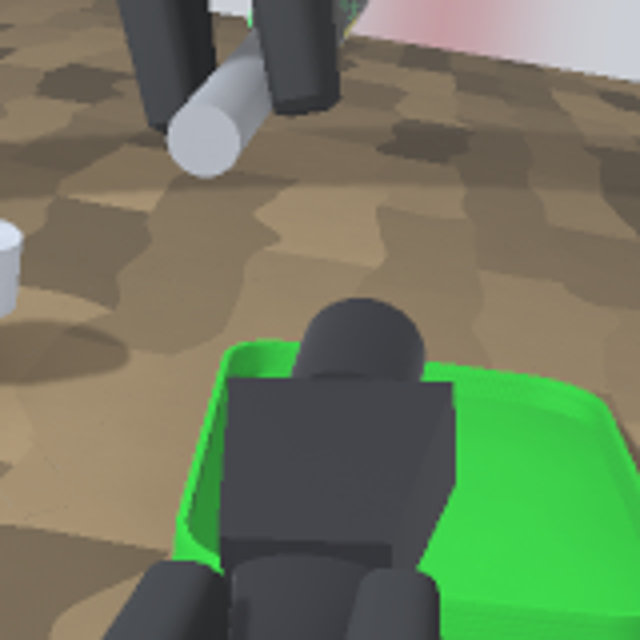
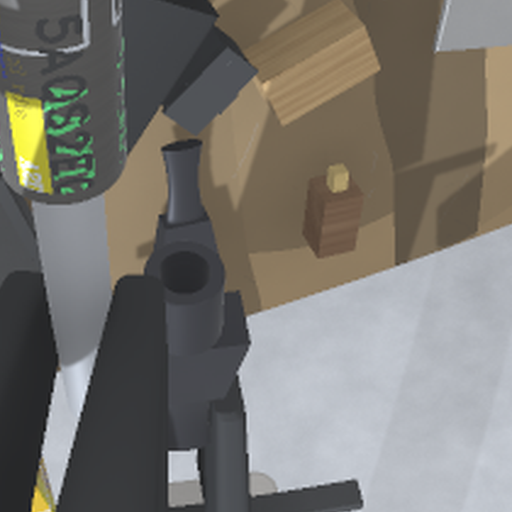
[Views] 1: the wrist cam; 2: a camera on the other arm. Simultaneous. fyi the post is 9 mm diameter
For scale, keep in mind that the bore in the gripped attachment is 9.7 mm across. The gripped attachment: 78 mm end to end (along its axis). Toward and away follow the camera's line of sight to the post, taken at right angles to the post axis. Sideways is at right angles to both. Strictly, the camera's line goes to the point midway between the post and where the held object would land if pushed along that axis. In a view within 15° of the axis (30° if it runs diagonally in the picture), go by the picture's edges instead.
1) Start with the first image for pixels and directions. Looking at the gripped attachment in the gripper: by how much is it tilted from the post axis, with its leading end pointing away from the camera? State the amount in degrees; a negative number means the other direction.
-1

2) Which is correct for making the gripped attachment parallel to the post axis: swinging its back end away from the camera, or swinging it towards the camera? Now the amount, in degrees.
Towards, 1°

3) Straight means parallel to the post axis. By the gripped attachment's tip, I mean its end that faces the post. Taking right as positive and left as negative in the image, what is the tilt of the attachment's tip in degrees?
-2°

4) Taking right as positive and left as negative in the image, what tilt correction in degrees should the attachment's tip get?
2°

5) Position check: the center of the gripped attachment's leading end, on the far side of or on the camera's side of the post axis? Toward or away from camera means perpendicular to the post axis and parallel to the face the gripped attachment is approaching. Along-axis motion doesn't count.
Far side

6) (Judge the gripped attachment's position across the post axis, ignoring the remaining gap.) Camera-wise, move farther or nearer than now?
Nearer

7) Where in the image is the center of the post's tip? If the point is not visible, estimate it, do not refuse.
[203, 140]

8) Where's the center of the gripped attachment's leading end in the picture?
[363, 352]

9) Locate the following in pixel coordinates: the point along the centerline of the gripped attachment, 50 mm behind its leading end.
[301, 599]

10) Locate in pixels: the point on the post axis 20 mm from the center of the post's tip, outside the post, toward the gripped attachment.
[158, 197]

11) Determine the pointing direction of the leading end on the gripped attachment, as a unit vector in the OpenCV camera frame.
[0.00, -0.38, 0.93]

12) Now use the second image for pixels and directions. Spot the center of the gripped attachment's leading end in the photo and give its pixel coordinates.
[184, 272]

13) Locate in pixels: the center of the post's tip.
[94, 399]

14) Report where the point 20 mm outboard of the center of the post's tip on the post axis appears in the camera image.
[102, 450]

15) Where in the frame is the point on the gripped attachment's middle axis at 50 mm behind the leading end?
[185, 392]

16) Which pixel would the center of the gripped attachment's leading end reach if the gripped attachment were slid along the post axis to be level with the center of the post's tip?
[184, 266]

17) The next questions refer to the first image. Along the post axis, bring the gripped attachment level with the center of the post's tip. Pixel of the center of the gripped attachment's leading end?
[366, 345]
